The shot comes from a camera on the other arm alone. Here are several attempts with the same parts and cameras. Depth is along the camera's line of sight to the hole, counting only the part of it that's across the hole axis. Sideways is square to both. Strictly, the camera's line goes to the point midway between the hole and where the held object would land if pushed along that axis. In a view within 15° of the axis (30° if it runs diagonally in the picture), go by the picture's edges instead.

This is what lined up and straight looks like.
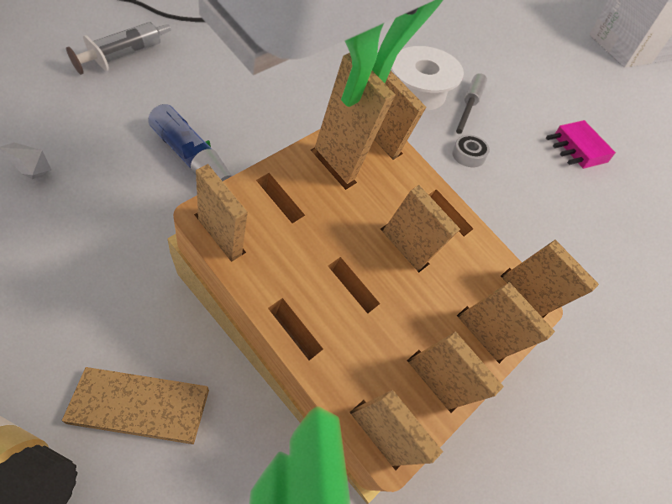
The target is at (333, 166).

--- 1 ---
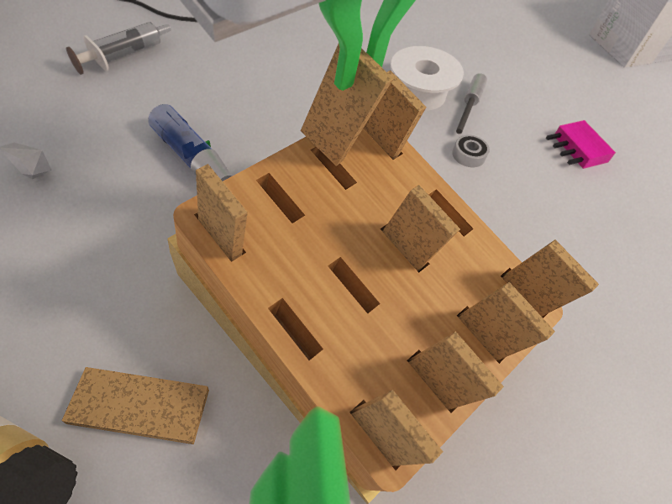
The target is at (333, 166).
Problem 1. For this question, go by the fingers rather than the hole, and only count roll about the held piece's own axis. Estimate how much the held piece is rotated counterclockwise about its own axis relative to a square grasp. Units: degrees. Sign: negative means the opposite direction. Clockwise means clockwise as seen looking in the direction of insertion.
12

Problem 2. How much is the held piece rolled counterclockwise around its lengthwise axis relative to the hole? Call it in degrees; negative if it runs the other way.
8

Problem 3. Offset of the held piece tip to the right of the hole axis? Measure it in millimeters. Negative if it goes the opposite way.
-8.4

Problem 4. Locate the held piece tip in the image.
(321, 146)

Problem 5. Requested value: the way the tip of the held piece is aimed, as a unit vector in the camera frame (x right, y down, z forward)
[-0.32, 0.38, 0.87]

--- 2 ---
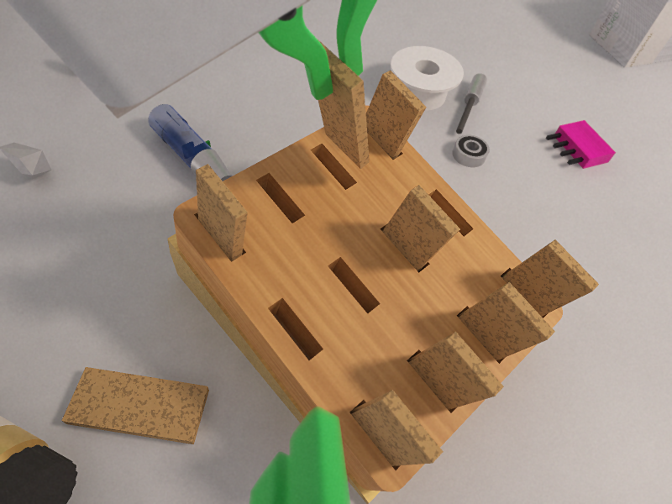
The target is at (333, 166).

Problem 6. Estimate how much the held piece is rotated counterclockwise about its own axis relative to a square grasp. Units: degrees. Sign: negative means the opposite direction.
7

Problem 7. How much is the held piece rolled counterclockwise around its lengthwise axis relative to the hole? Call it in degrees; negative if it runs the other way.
0

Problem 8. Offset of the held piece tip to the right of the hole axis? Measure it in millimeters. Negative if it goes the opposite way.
2.7

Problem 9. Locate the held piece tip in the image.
(347, 148)

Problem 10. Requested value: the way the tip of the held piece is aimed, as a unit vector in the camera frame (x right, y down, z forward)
[0.12, 0.30, 0.95]

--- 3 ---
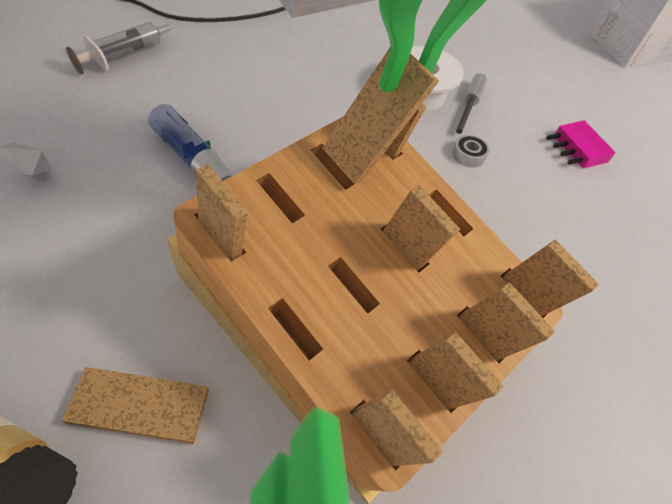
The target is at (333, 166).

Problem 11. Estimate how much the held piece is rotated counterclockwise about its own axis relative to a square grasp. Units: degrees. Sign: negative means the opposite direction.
9

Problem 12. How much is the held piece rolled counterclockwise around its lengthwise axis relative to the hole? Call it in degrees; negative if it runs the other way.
-4

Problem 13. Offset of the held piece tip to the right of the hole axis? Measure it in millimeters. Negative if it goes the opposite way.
3.2

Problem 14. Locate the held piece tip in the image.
(341, 165)

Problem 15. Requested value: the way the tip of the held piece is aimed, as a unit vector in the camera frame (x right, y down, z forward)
[-0.52, 0.64, 0.56]

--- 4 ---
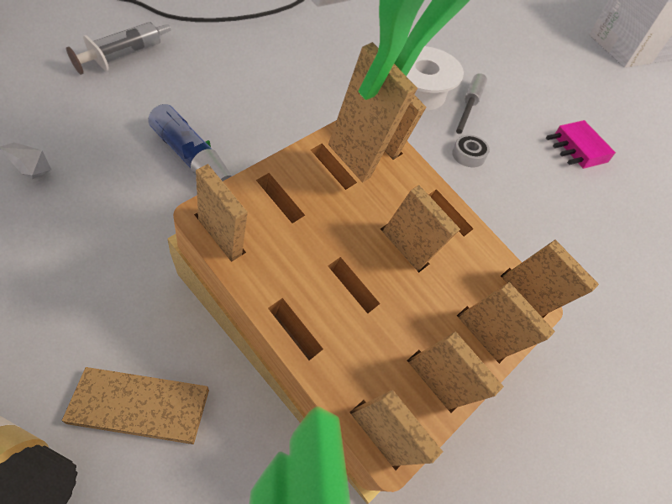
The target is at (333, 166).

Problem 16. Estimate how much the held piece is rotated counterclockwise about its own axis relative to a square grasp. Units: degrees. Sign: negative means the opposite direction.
0

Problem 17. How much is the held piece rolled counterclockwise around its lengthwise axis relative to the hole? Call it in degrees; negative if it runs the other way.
0

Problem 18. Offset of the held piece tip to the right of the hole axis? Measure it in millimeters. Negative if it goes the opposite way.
5.6

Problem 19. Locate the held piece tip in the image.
(349, 161)

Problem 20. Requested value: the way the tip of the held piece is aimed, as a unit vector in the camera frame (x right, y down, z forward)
[-0.22, 0.41, 0.88]

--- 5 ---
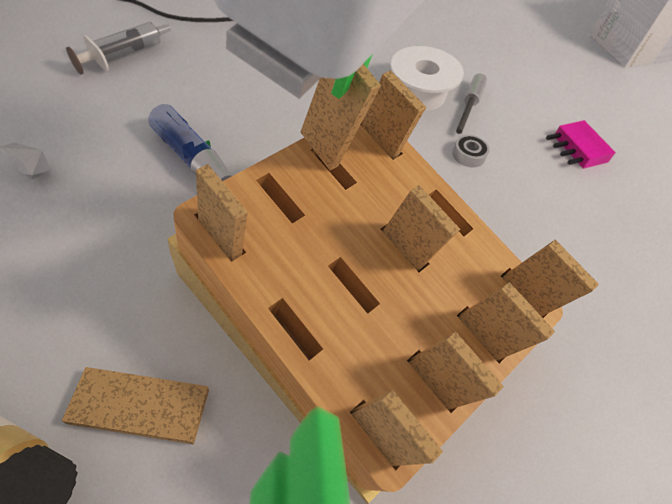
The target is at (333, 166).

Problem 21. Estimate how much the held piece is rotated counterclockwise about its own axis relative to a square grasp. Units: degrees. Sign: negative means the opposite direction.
-18

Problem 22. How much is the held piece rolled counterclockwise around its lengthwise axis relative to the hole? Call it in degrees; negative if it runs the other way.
-2

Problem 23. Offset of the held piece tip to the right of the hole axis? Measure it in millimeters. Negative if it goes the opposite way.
-9.0

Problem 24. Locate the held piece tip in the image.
(319, 149)

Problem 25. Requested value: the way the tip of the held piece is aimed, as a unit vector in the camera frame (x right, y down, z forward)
[-0.27, 0.38, 0.89]

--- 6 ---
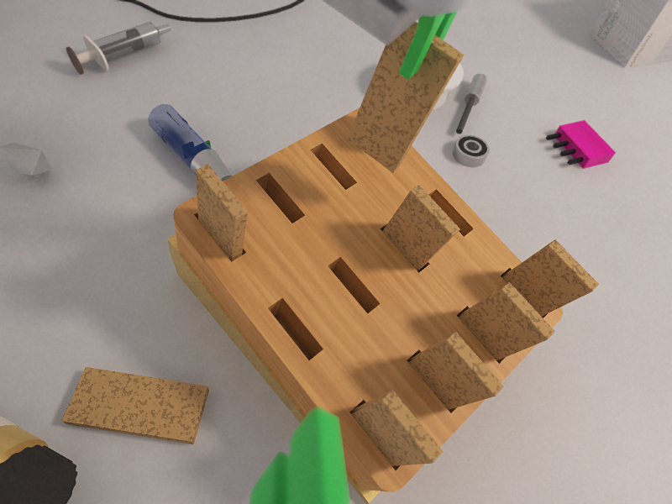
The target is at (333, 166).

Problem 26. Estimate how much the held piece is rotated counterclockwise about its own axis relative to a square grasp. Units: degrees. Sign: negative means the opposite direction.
0

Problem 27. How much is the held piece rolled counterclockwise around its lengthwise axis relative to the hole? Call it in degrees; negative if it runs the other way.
12

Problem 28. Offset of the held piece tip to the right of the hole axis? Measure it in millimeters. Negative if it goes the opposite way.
13.3

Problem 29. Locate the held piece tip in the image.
(372, 153)

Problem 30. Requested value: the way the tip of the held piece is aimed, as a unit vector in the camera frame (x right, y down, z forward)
[-0.25, 0.49, 0.84]

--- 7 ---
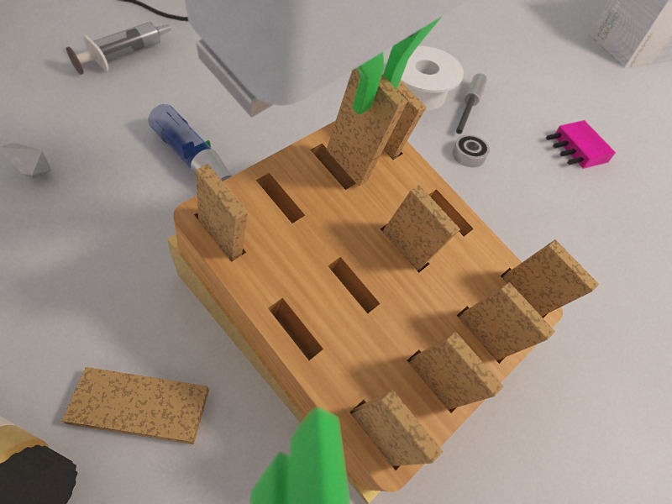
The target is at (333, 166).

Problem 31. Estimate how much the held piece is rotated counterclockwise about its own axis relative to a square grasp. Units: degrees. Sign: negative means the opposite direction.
0

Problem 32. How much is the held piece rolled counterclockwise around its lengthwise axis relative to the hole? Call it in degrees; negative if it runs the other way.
0

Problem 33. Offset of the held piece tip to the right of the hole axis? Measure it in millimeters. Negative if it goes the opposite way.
5.4

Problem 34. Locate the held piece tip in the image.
(346, 165)

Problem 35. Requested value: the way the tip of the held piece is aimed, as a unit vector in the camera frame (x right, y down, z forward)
[-0.19, 0.38, 0.90]
